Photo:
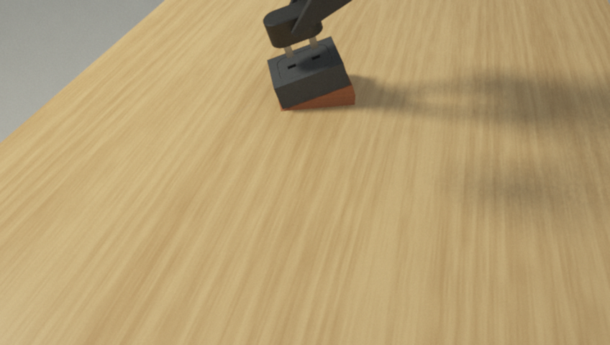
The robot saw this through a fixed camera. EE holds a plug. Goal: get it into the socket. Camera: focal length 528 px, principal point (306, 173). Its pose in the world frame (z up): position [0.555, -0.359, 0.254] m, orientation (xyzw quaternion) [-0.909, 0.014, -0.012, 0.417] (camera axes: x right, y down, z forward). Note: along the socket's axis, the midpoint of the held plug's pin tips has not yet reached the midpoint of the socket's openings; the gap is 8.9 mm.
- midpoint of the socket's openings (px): (303, 61)
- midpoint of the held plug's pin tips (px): (302, 52)
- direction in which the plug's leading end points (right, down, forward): [0.28, 0.66, 0.70]
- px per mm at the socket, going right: 1.2
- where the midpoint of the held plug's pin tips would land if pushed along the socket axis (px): (306, 60)
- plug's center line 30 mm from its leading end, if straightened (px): (291, 21)
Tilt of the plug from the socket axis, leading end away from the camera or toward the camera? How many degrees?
away, 3°
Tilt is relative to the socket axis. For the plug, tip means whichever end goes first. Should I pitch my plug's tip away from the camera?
No.
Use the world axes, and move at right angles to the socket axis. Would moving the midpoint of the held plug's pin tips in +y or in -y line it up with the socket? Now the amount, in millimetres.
0 mm
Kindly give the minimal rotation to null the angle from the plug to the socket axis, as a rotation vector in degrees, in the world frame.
[-3, -1, -1]
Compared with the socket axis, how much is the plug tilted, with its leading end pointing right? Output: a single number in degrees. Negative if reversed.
-1
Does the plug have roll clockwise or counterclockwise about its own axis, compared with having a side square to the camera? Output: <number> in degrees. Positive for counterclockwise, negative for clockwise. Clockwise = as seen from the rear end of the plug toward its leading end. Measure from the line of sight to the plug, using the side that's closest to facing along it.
0
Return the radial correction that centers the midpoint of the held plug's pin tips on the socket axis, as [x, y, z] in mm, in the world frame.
[-1.9, -0.3, -0.6]
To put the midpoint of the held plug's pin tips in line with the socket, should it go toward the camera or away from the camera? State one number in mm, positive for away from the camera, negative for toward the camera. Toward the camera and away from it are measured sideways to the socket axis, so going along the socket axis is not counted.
0
